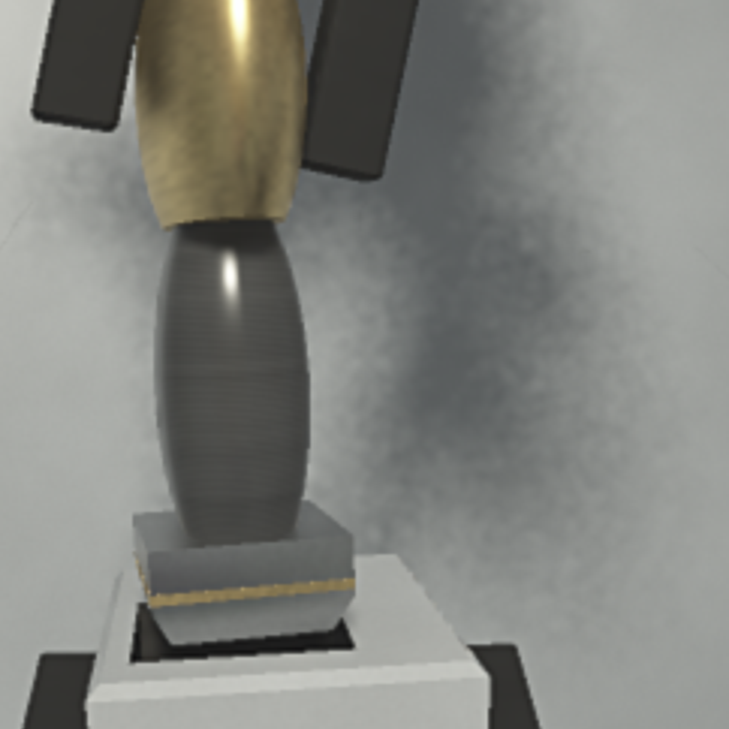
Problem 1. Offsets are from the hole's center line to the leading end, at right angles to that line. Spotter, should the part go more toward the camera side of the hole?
No
